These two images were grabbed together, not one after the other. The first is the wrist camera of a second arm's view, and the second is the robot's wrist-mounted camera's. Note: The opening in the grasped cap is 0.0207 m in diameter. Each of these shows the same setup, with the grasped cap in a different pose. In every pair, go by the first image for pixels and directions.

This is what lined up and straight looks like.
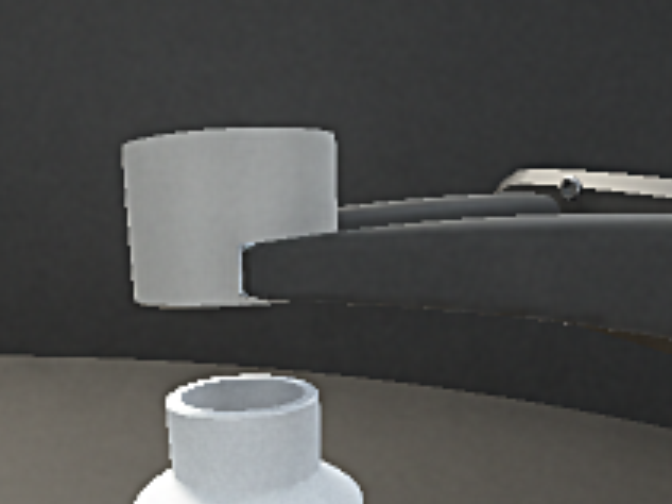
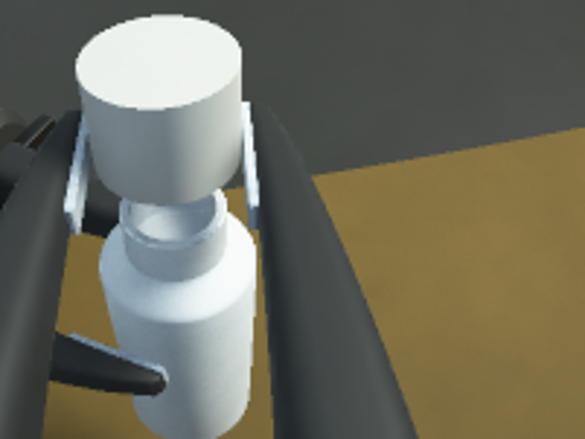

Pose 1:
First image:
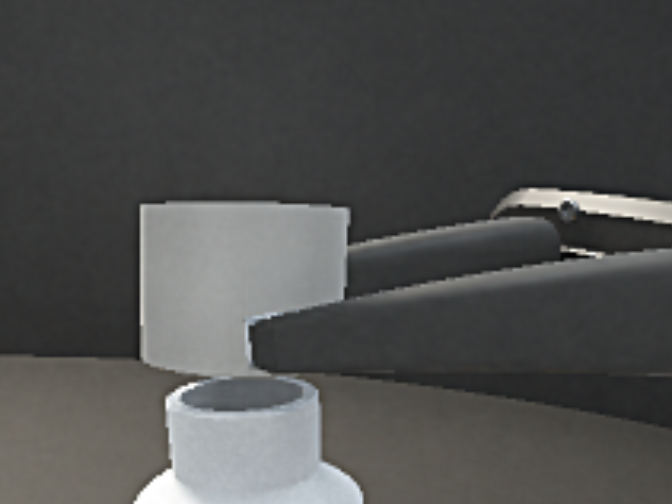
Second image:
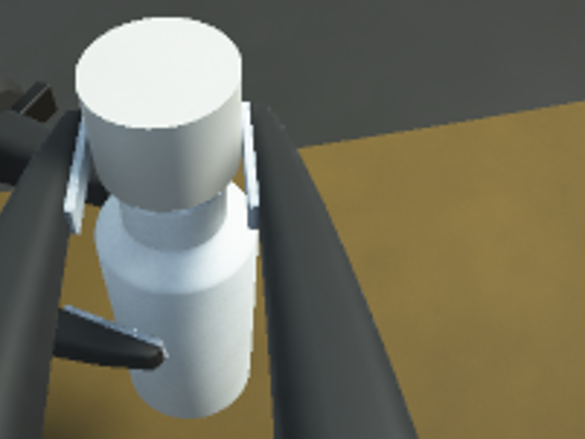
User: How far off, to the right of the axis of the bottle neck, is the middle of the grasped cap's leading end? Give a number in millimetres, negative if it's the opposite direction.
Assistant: 0.1
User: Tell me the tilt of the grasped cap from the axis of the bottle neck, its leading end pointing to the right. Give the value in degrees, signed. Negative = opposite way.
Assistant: -4

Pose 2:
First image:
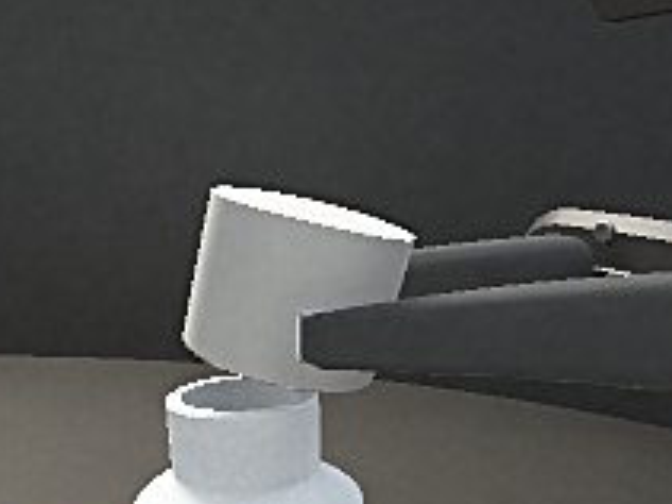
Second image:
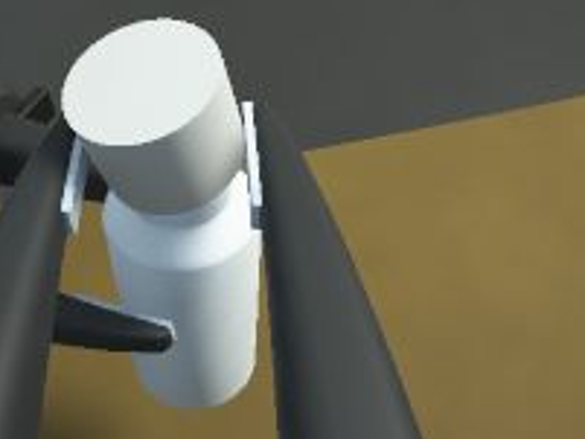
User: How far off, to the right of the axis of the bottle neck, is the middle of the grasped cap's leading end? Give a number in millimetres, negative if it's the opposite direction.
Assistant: 5.0
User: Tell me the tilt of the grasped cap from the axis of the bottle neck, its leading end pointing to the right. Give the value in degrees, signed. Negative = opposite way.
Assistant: -15

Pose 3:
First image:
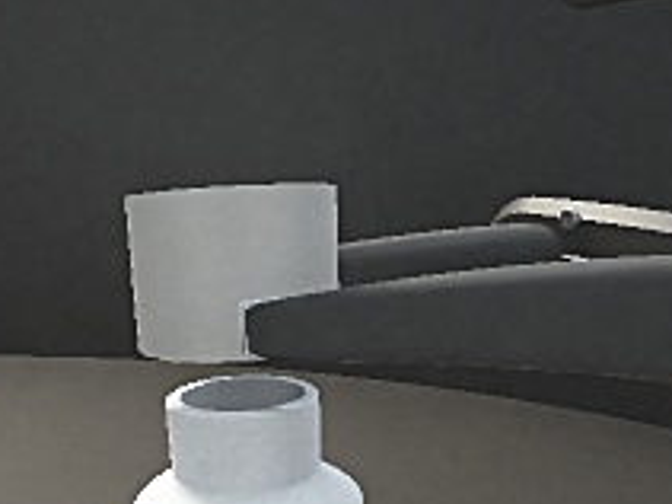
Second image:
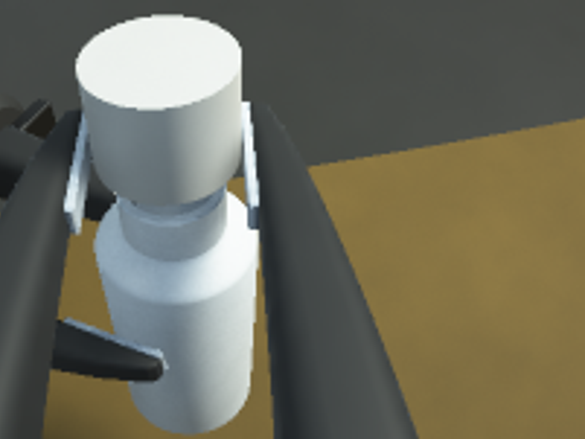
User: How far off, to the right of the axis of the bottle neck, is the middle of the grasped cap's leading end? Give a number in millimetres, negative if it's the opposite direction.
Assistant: 0.0
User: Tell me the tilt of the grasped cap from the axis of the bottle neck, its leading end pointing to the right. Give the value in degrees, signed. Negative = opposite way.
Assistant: 0

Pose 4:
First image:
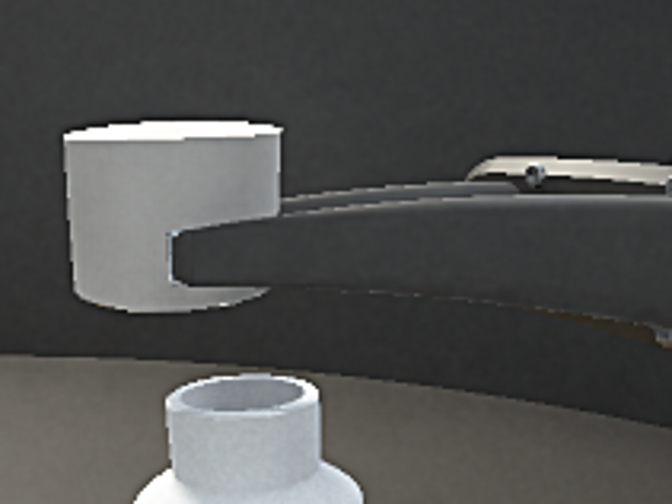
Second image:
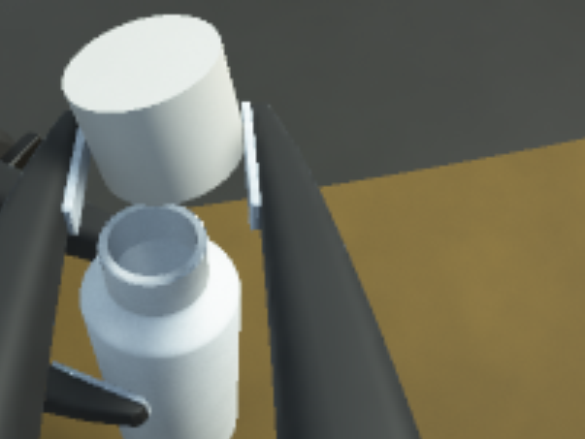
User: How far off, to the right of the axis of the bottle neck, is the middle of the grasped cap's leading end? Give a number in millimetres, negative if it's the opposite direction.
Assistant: -7.7
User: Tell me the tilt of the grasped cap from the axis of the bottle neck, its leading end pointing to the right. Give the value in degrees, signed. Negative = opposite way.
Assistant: -3
